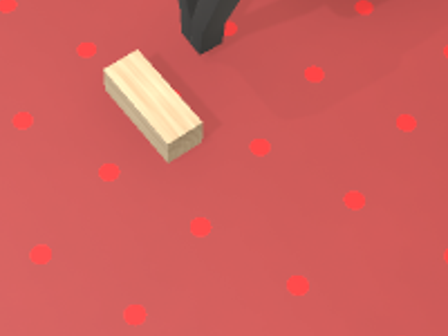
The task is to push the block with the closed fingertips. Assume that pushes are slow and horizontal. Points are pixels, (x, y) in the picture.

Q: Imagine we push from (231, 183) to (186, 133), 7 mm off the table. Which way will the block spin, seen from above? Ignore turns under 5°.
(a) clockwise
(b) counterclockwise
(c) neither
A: c
